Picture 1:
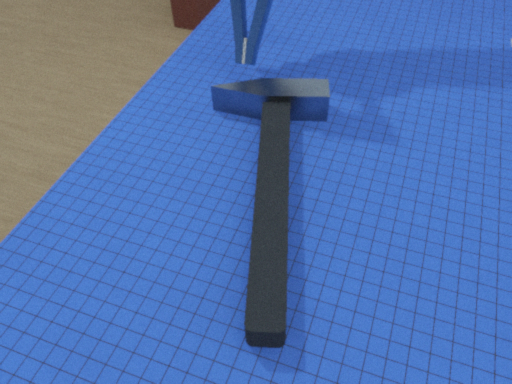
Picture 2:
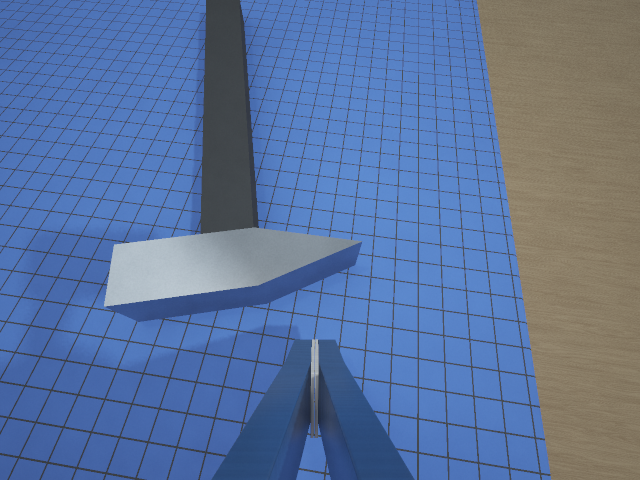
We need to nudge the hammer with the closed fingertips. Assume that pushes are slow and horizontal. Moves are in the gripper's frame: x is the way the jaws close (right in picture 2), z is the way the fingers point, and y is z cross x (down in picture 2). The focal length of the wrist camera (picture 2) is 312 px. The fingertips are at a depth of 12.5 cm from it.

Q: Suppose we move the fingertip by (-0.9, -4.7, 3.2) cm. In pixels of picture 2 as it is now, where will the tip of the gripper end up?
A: (297, 239)

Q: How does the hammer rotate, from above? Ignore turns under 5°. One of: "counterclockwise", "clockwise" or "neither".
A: counterclockwise
